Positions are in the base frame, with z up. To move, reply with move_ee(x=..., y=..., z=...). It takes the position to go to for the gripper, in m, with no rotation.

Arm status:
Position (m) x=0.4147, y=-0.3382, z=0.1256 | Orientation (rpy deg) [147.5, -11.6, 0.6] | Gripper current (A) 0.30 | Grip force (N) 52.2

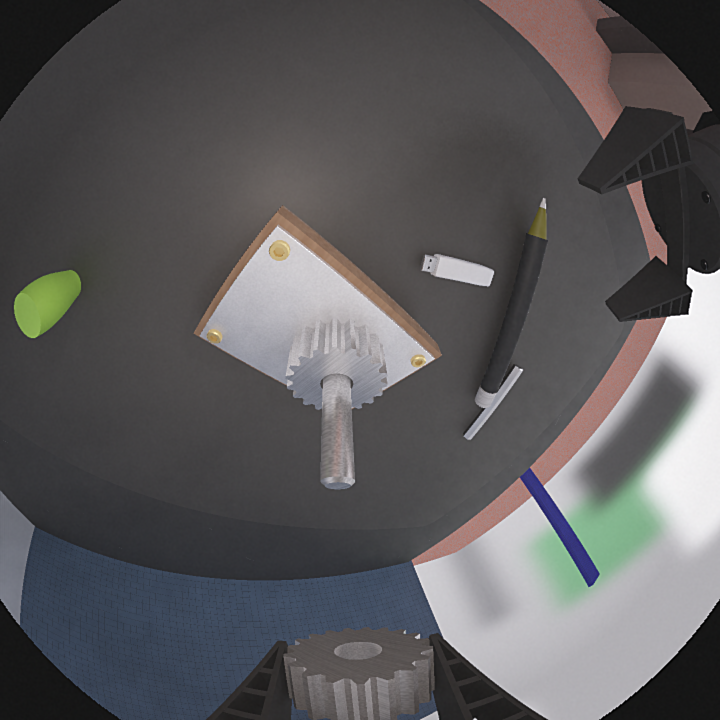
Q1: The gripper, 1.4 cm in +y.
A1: move_ee(x=0.4147, y=-0.3242, z=0.1256)

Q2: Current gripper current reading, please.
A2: 0.30 A
